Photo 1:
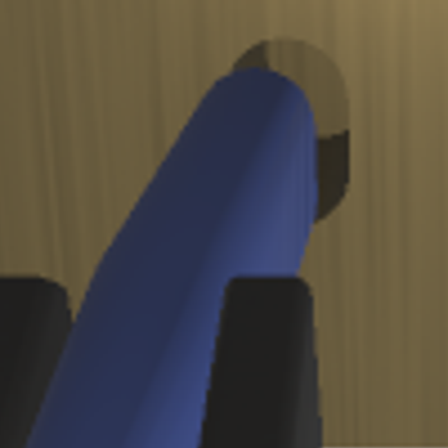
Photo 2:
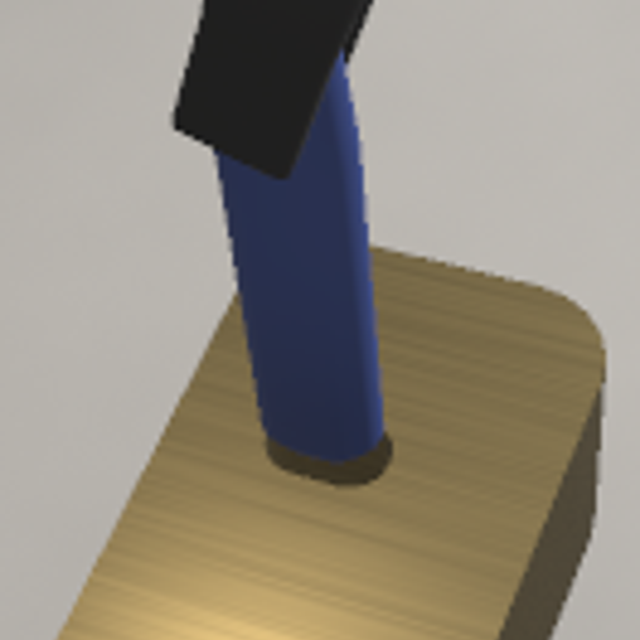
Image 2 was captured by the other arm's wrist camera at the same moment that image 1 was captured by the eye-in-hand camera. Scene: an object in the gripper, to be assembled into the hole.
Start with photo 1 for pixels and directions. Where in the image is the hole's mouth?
(287, 134)
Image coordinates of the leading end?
(263, 150)
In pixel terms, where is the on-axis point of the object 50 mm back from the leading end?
(177, 343)
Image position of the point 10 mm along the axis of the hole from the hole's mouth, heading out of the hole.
(276, 162)
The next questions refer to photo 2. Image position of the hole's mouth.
(328, 446)
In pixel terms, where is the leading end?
(324, 440)
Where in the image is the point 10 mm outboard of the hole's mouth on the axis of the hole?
(322, 399)
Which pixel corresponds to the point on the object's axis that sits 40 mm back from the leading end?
(296, 222)
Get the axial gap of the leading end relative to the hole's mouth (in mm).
4 mm
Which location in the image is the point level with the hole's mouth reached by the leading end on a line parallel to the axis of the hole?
(326, 458)
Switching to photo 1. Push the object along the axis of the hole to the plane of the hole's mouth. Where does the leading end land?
(267, 140)
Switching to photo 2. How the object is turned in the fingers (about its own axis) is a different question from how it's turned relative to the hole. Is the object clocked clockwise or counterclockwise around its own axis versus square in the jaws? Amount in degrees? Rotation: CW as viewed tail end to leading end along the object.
0.0 deg
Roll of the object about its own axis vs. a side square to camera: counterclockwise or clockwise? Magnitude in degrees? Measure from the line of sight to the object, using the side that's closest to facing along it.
Clockwise, 27.6 deg
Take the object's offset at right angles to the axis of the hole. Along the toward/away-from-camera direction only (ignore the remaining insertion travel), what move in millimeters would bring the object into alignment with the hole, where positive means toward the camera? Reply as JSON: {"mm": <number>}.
{"mm": -2}
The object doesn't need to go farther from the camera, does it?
Yes, it does.
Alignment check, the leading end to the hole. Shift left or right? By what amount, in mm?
0 mm
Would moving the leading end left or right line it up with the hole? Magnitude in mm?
0 mm
